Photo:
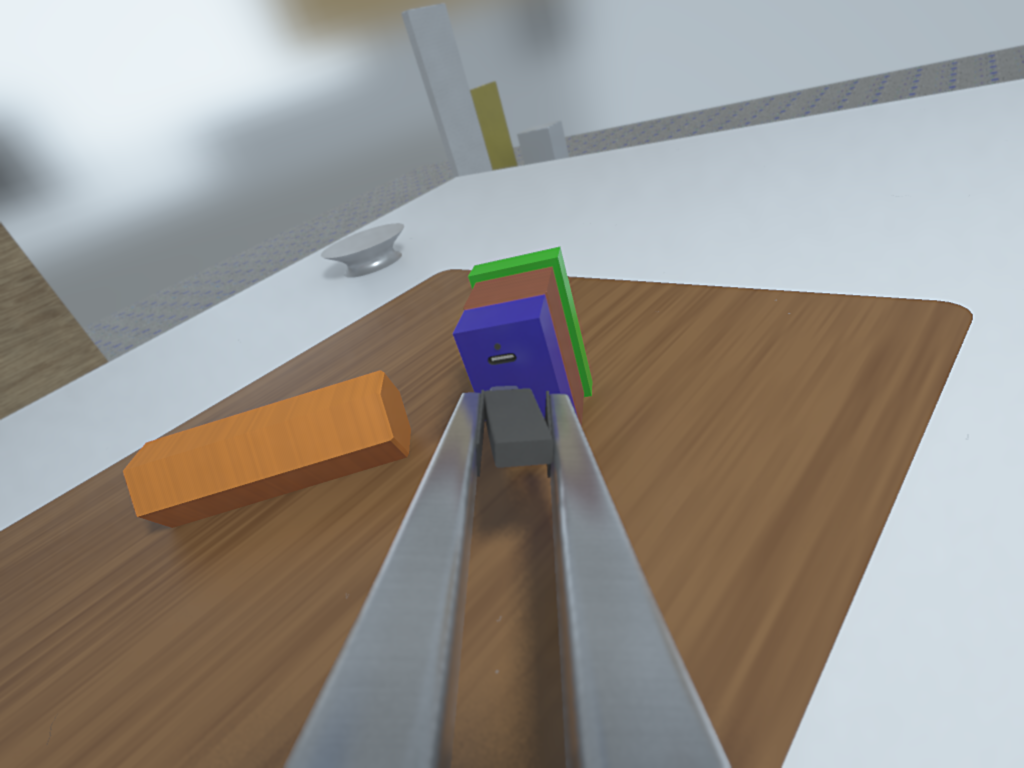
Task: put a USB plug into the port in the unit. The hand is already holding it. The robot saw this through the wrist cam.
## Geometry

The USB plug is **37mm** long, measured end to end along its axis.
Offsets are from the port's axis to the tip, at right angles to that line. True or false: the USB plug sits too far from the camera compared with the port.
True

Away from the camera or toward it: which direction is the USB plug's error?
Away from the camera.

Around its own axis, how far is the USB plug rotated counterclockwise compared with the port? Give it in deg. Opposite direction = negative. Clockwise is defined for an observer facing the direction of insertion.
-16

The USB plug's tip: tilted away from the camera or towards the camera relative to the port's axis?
away

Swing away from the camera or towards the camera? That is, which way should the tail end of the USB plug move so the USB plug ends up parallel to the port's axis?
away

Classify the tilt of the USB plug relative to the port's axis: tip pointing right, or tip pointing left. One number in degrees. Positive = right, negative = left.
-13

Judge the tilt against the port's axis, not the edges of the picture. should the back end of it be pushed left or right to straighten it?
left

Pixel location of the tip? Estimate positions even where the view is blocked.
[503, 389]

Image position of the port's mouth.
[502, 359]

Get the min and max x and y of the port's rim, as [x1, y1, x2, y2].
[487, 352, 516, 365]

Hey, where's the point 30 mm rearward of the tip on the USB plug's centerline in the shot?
[519, 438]

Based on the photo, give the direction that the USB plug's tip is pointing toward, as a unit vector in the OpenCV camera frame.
[-0.14, -0.37, 0.92]

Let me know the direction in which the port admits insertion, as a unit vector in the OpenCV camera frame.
[0.15, -0.55, 0.82]

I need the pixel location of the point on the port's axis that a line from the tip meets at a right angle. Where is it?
[497, 371]

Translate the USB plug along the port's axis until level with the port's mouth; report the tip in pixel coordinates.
[507, 376]
